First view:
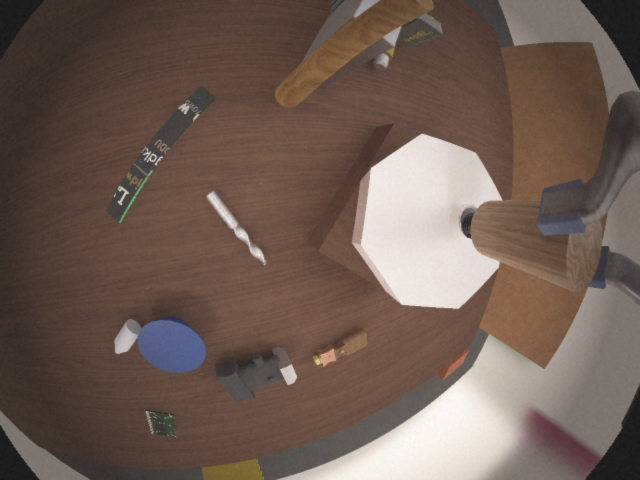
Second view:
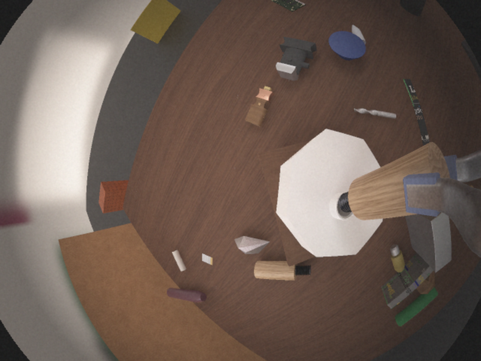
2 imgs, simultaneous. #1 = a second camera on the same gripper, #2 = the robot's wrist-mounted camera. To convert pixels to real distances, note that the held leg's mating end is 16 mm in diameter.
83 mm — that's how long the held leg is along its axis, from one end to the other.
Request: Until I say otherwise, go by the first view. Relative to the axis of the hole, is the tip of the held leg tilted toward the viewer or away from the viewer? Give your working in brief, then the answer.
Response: Tip at (471, 225)
50 mm back along its center line: (526, 235)
If it were straight, that would be at (534, 223)
The difference has a component of 7.0 px toward the viewer
At about 1.18 px/mm, that's 7.0 / 1.18 = 5.9 mm
Its tail end leans asin(5.9 / 50) = 7° that way, so its tip points away from the viewer
So: Away

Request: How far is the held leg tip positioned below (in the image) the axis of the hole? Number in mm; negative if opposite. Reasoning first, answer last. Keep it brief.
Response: Tip at (471, 225), hole at (471, 221)
Gap along the axis ≈ 1.2 mm
Pushed straight in, it lands at (470, 225)
Its miss has a component of 4.6 px toward the bottom of the picture
Scale that way ≈ 1.63 px/mm
Offset = 4.6 / 1.63 = 2.8 mm
So: 2.8

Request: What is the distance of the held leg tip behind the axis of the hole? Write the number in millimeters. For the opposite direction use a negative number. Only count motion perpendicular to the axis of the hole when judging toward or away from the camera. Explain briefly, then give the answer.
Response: The first view: tip at (471, 225), hole at (471, 221)
The second view: tip at (345, 202), hole at (346, 206)
Let g be the gap along the axis, d the offset away from the first view's camera, and s the offset downward in the first view
s ≈ 2.8 mm
In the first view it looks -0.5 mm out along the axis: 0.63 g + 0.77 d - 0.01 s = -0.5
In the second view it looks -0.5 mm out along the axis: 0.61 g - 0.42 d - 0.67 s = -0.5
Solving: g = 1.2 mm, d = -1.6 mm
So: -1.6

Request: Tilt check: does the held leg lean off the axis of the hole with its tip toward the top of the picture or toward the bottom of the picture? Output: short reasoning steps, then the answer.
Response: Tip at (471, 225)
50 mm back along its center line: (526, 235)
If it were straight, that would be at (534, 223)
The difference has a component of 11.1 px toward the bottom of the picture
At about 2.37 px/mm, that's 11.1 / 2.37 = 4.7 mm
Its tail end leans asin(4.7 / 50) = 5° that way, so its tip points toward the top of the picture
So: Up
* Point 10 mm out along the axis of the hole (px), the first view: (481, 220)
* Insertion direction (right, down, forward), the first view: [0.02, -0.04, 1.00]
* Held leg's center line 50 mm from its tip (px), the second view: (393, 190)
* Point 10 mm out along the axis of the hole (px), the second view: (353, 206)
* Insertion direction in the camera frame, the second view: [0.01, 0.08, 1.00]
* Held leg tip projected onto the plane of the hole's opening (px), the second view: (345, 202)
